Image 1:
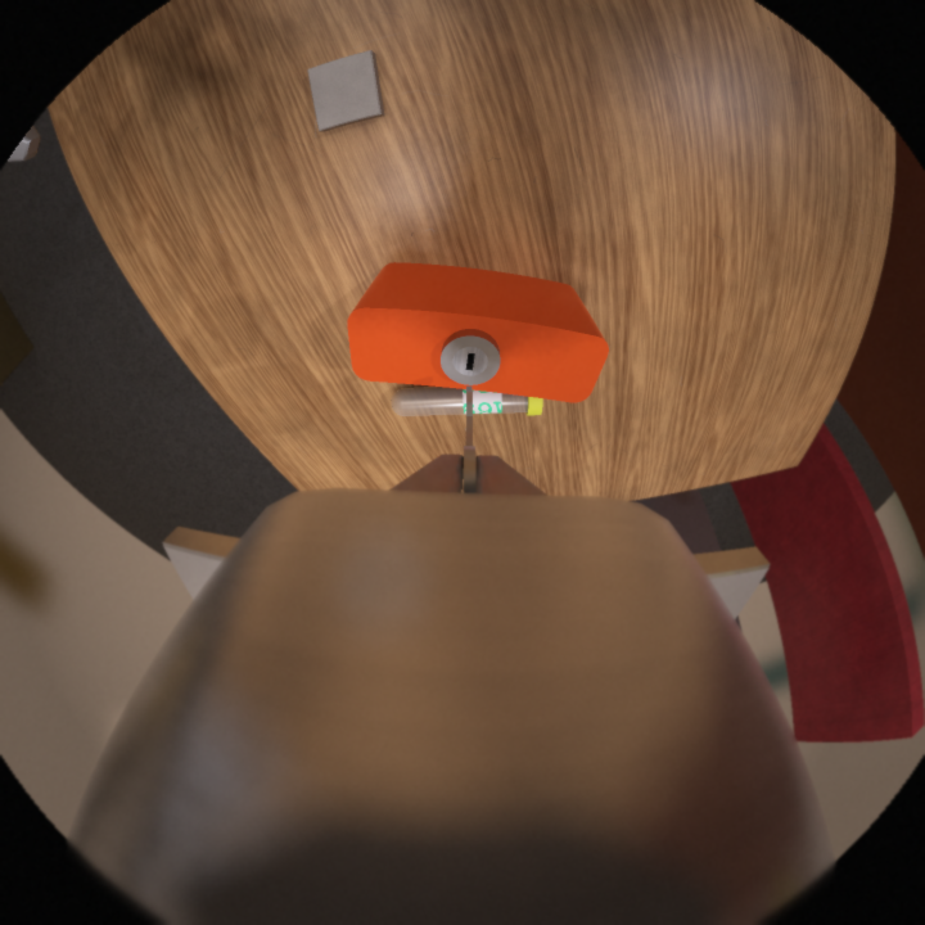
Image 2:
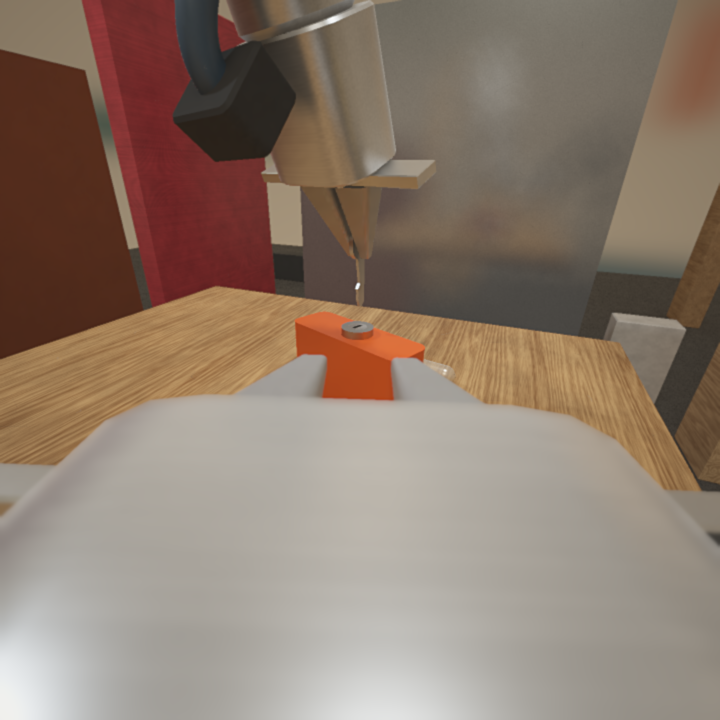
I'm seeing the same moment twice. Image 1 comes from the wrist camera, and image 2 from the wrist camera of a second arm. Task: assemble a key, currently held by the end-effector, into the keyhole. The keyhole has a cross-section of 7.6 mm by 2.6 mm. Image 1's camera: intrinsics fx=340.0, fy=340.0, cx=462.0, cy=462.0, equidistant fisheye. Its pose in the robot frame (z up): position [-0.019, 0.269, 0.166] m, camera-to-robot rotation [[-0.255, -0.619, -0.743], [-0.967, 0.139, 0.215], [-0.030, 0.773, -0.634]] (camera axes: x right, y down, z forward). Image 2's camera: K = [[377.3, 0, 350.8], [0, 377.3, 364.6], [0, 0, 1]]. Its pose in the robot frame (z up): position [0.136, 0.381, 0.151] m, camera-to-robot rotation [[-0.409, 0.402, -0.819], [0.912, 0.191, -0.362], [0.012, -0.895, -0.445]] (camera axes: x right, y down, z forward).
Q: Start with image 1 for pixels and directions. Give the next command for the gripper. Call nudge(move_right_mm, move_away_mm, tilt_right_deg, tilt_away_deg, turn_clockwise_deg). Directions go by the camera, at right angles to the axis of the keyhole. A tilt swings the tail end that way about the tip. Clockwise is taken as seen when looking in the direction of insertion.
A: nudge(0.1, -1.6, -1, 0, 6)
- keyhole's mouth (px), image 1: (470, 361)
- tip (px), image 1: (469, 388)
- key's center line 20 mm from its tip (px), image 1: (469, 430)
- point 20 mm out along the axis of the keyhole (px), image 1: (469, 395)
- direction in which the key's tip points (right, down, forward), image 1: [0.02, -0.77, 0.63]
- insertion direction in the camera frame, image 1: [0.03, -0.77, 0.63]
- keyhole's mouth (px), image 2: (357, 326)
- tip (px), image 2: (359, 306)
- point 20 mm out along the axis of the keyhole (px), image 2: (358, 297)
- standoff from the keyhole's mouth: 14 mm
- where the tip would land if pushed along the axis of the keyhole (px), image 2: (359, 325)
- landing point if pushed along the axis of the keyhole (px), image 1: (469, 365)
